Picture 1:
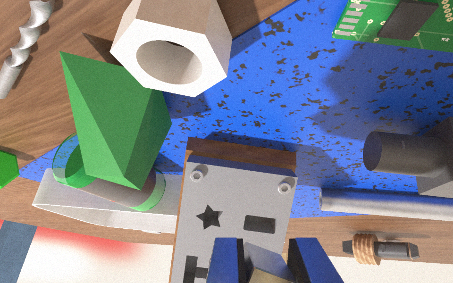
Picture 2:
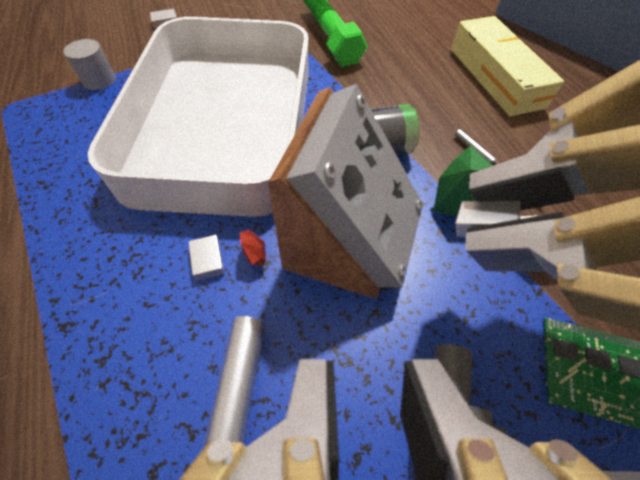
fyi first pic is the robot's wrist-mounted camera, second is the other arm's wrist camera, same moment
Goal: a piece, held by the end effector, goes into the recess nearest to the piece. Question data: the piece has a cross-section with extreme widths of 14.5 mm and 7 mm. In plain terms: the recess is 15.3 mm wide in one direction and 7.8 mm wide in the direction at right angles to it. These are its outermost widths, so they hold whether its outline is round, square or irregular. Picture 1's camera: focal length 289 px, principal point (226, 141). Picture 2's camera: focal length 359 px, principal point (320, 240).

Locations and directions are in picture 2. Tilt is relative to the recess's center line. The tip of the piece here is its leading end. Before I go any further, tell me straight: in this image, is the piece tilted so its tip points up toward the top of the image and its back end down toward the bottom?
Yes

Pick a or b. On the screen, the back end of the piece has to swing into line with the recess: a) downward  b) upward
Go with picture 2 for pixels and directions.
b

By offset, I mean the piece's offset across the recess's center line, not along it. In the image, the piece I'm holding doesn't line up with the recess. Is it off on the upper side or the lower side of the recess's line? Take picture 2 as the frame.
upper

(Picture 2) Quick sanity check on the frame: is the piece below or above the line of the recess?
Above

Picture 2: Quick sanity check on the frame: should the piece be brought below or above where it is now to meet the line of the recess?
Below

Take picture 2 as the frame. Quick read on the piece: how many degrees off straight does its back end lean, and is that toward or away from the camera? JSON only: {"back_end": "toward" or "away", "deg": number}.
{"back_end": "away", "deg": 7}

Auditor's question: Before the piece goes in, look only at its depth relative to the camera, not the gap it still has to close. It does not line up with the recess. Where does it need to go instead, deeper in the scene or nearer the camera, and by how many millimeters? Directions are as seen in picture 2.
Nearer the camera, 4.6 mm
